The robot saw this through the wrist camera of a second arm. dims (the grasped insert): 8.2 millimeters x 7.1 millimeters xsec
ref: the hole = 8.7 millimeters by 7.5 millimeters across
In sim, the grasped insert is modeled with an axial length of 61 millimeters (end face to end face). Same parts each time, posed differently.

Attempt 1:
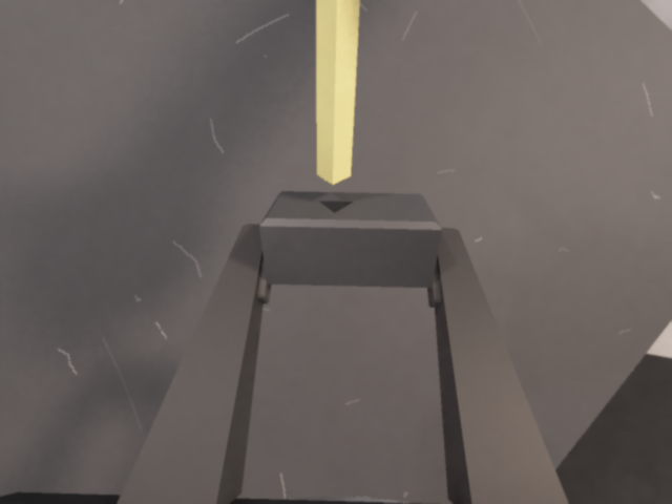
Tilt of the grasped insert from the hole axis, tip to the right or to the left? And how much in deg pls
left, 2 degrees

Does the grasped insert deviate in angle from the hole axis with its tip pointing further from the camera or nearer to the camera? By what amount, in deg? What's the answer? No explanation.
further, 1 degree
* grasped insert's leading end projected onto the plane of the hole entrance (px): [333, 197]

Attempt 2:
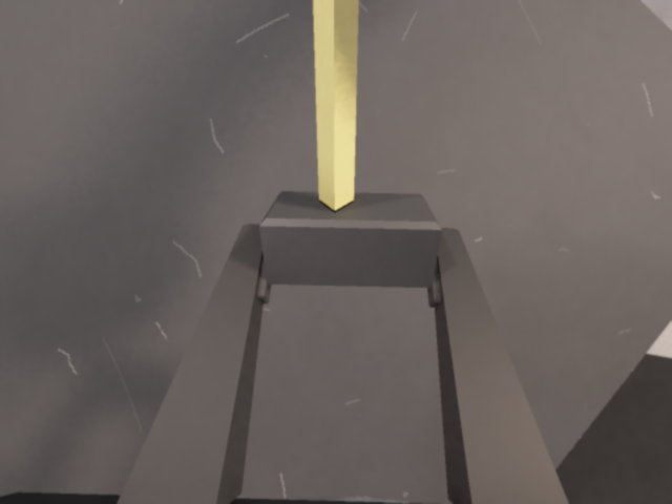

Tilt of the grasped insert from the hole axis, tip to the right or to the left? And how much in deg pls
0 degrees

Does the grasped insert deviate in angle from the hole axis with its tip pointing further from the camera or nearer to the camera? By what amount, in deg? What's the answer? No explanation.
0 degrees
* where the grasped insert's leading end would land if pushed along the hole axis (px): [335, 204]

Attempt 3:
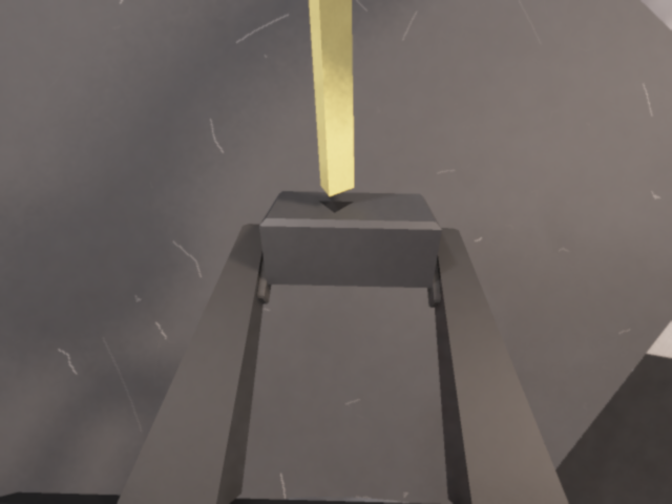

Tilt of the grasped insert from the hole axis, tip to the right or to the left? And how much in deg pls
right, 2 degrees

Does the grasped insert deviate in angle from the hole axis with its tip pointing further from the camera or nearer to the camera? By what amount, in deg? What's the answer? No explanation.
0 degrees
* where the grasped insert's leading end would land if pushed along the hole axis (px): [334, 201]

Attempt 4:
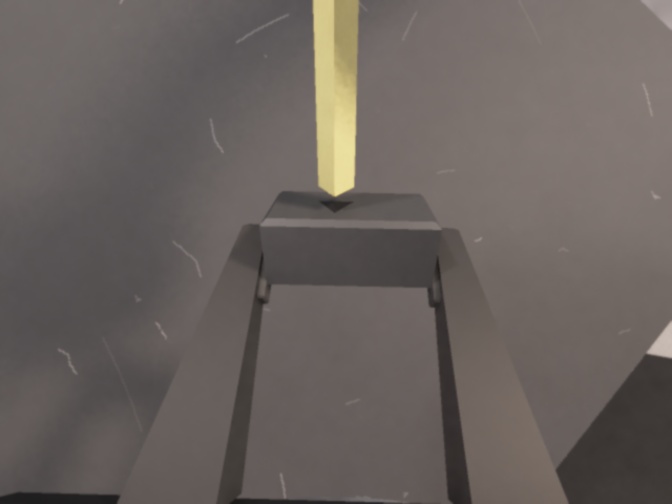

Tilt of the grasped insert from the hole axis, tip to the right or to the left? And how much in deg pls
0 degrees

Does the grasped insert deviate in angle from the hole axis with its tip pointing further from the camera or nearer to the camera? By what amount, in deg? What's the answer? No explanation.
0 degrees
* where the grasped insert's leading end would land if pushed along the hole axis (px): [335, 204]

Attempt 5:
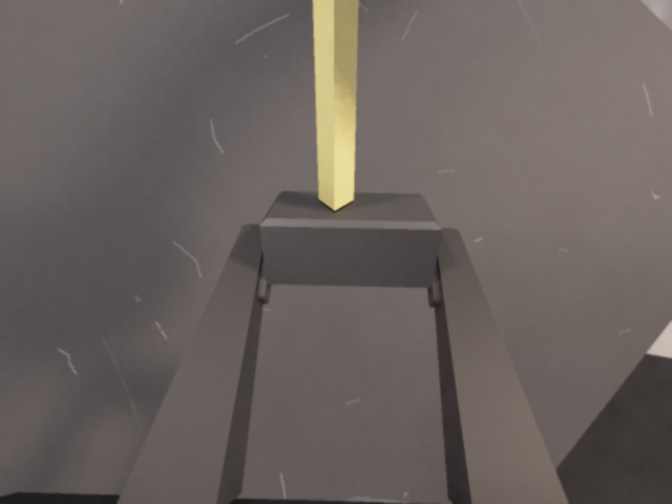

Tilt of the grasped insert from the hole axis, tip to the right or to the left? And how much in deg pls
0 degrees

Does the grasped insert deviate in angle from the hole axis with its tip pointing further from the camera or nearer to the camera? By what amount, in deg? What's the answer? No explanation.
0 degrees
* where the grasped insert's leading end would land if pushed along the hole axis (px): [335, 204]

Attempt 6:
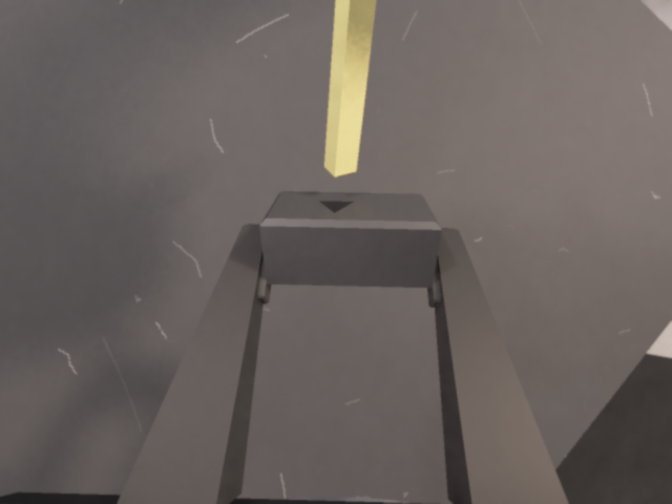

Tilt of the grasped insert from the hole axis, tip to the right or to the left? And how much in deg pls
left, 5 degrees

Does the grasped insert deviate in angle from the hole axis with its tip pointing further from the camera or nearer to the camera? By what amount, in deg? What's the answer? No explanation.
further, 1 degree
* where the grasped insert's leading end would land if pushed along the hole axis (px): [338, 192]

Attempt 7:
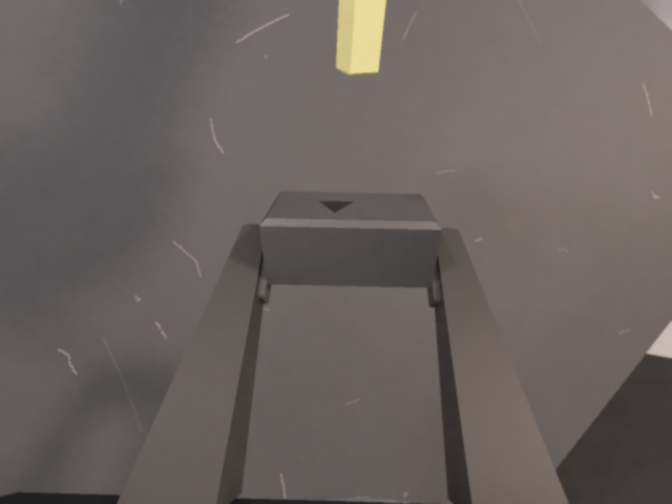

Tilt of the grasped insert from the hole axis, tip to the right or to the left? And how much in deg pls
left, 3 degrees

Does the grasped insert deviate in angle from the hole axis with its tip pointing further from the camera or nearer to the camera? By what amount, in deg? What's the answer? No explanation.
further, 6 degrees
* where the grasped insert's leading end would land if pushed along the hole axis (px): [351, 207]

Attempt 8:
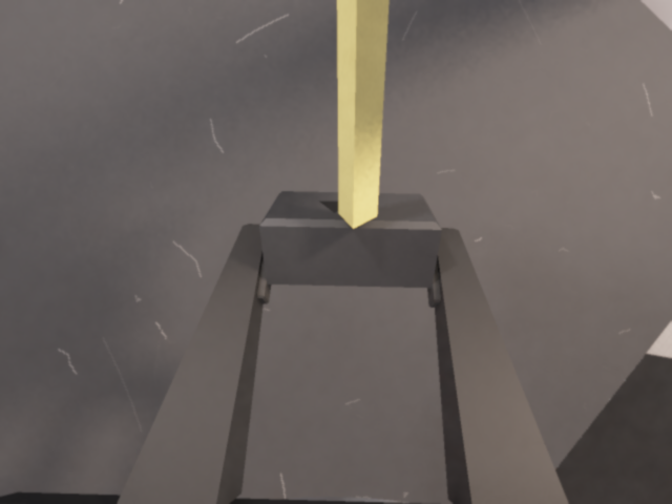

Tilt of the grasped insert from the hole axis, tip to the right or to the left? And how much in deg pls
right, 1 degree

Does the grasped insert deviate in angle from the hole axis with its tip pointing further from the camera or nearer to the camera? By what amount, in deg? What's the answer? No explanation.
0 degrees
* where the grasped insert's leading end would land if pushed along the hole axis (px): [356, 221]
